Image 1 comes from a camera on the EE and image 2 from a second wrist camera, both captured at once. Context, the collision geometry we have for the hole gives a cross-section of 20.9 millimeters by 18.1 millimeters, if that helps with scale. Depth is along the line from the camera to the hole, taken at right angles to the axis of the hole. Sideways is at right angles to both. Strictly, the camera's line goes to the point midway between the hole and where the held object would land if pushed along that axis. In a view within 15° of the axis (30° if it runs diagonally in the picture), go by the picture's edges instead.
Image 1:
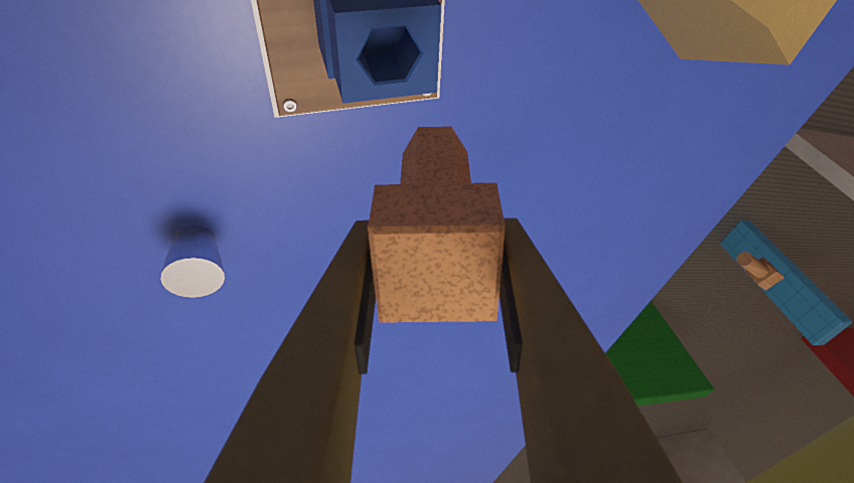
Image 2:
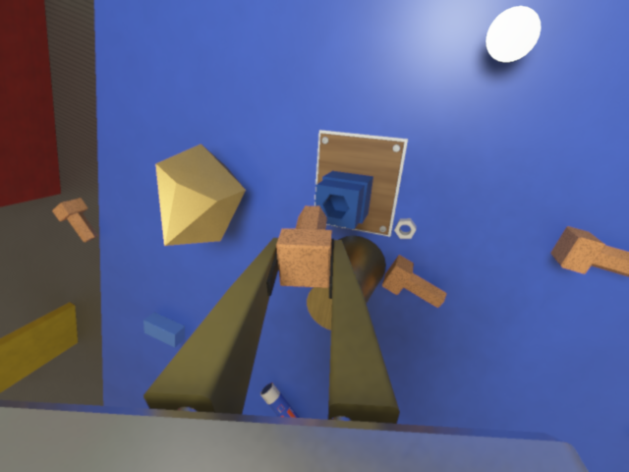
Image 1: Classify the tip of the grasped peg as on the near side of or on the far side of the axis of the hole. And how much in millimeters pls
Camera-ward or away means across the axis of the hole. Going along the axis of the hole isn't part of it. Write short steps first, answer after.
Image 1: tip at [435, 151], hole at [390, 56]
Image 2: tip at [312, 216], hole at [335, 207]
Let g be the gap along the axis, d the offset away from image 1's camera, and s the offset to the right in image 1
s ≈ -0.2 mm
In image 1 it looks 27.5 mm out along the axis: 0.48 g + 0.88 d = 27.5
In image 2 it looks 14.3 mm out along the axis: 0.39 g - 0.44 d + 0.81 s = 14.3
Solving: g = 44.8 mm, d = 6.8 mm
Final answer: Far side, 6.8 mm
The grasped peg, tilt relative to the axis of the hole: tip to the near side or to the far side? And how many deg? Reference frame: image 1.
Far side, 14°
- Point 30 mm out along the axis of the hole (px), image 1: [413, 104]
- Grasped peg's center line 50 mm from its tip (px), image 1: [436, 268]
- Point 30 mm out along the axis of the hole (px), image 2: [323, 219]
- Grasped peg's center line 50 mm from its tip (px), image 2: [304, 263]
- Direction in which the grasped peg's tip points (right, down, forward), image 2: [0.06, -0.53, 0.84]
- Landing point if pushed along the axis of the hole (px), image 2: [333, 198]
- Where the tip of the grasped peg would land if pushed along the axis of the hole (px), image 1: [397, 73]
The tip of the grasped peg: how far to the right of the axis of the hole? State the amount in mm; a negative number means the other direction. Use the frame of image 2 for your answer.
-2.0
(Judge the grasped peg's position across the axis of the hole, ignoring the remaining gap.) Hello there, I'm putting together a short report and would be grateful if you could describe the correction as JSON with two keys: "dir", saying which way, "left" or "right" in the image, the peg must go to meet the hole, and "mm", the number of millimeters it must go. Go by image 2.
{"dir": "right", "mm": 2.0}
